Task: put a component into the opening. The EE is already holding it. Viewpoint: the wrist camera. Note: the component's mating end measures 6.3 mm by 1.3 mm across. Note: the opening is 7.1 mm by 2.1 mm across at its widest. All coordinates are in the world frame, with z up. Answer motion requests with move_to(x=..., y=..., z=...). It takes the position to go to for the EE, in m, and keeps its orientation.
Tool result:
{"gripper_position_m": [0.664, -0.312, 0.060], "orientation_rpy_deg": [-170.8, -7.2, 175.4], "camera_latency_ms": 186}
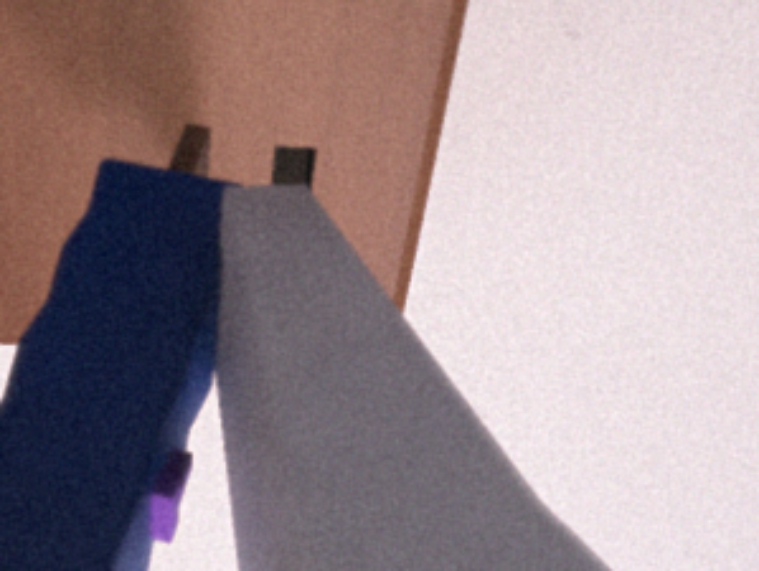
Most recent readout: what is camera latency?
186 ms
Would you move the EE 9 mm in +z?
move_to(x=0.664, y=-0.312, z=0.069)
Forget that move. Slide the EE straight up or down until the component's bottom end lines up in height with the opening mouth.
move_to(x=0.664, y=-0.312, z=0.059)
